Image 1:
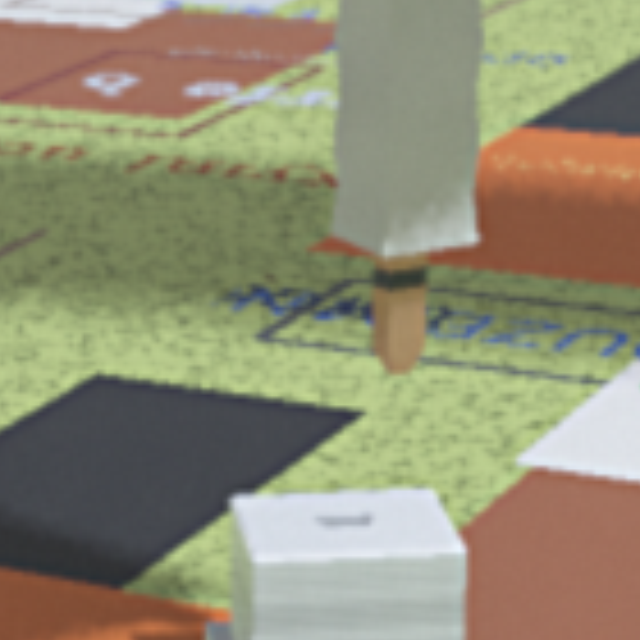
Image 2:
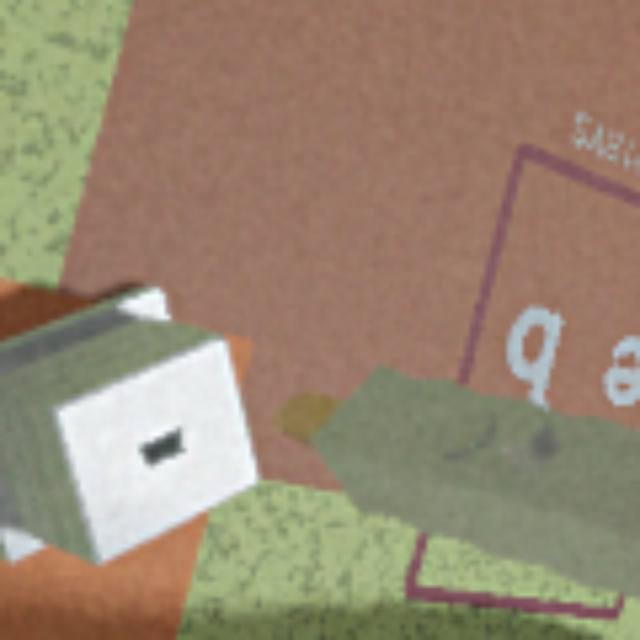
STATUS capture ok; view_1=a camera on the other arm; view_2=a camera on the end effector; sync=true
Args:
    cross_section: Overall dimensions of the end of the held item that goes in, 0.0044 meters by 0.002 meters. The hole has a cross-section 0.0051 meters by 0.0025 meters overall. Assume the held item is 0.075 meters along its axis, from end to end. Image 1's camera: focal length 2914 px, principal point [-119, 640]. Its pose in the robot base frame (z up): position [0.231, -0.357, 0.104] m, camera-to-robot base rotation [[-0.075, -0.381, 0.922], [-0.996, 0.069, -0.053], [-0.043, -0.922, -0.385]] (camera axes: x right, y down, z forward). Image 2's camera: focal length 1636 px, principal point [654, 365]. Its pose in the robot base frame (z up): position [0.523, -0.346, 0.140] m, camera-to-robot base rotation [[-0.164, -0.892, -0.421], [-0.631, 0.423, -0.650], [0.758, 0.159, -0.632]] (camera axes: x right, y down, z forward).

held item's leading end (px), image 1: [399, 372]
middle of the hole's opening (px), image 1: [345, 521]
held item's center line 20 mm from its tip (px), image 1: [406, 140]
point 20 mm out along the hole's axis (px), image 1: [349, 295]
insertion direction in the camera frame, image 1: [0.04, 0.92, 0.38]
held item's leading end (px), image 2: [281, 412]
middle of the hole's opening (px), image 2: [163, 448]
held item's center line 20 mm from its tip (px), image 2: [437, 457]
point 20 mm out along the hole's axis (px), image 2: [302, 495]
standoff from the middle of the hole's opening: 11.9 mm
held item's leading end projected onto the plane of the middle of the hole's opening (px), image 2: [200, 388]
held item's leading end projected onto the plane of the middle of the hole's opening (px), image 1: [396, 503]

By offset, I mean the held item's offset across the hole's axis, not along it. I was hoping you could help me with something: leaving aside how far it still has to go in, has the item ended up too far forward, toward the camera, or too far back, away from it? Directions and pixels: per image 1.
back

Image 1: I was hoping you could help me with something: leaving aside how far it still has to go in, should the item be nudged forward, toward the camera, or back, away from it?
forward
